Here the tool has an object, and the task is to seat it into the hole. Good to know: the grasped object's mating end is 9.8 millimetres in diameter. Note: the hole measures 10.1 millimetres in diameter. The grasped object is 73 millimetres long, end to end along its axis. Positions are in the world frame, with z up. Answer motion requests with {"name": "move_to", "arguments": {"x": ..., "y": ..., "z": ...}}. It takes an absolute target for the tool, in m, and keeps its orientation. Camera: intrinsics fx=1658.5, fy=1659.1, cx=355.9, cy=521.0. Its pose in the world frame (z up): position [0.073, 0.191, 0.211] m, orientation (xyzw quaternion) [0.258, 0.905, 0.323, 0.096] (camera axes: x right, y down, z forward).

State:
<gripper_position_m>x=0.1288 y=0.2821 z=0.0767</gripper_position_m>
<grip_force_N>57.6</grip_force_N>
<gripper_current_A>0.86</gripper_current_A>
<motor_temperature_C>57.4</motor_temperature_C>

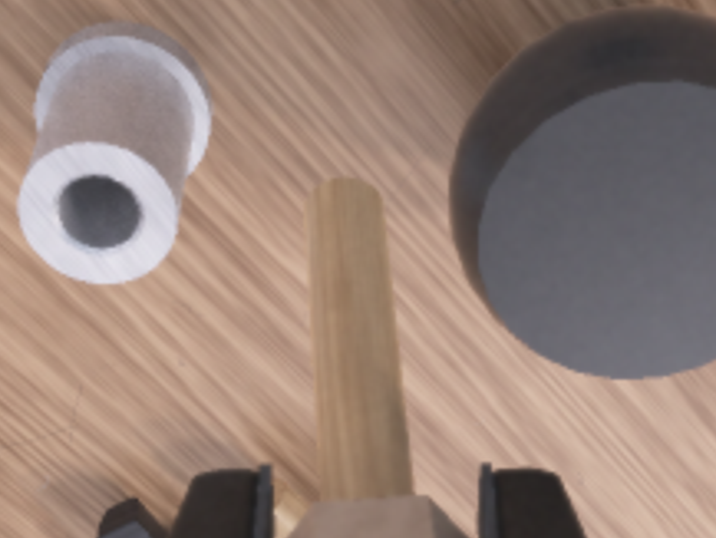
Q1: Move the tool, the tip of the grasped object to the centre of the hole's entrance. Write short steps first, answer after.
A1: Now at x=0.1288 y=0.2821 z=0.0767
Move by x=0.0263 y=-0.0146 z=-0.0011
x: 0.1288 + 0.0263 = 0.1551
y: 0.2821 - 0.0146 = 0.2675
z: 0.0767 - 0.0011 = 0.0756
So: {"name": "move_to", "arguments": {"x": 0.1551, "y": 0.2675, "z": 0.0756}}
